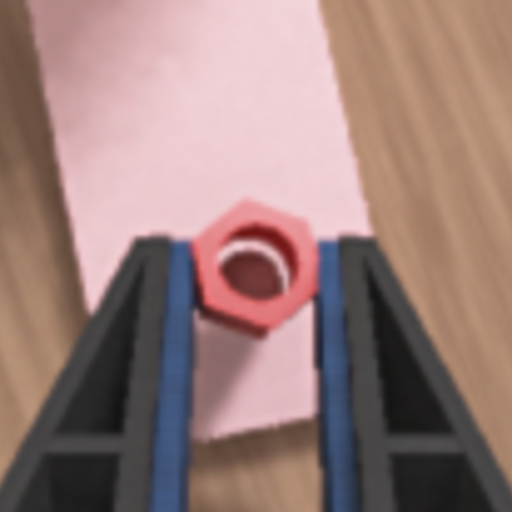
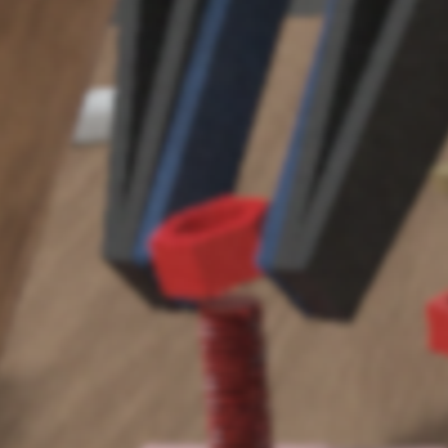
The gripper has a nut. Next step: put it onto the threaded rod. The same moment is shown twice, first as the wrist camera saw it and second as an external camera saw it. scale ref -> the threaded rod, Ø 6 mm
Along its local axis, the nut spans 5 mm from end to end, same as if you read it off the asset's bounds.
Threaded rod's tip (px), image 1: [248, 282]
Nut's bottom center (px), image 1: [248, 278]
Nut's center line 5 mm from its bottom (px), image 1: [258, 262]
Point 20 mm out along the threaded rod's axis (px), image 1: [247, 251]
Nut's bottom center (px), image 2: [227, 275]
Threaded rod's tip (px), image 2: [229, 301]
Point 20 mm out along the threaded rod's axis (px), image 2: [210, 71]
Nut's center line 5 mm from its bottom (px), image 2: [209, 221]
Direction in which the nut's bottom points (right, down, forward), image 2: [0.29, 0.92, 0.27]
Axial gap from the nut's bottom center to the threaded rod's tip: 2 mm
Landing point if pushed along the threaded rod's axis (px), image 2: [229, 301]
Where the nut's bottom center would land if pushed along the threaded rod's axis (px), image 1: [248, 281]

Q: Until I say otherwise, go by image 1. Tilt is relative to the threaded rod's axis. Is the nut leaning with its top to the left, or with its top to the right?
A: Top to the right

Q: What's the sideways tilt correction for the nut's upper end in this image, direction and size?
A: Left, 9.4°

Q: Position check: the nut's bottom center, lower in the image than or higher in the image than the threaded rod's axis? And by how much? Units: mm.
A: 0 mm

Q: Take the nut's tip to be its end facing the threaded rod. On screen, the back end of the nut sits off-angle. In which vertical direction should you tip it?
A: Down

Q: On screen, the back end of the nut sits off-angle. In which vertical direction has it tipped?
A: Up

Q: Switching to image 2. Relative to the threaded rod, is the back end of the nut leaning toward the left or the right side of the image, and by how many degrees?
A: Toward the left side, 12.7 degrees
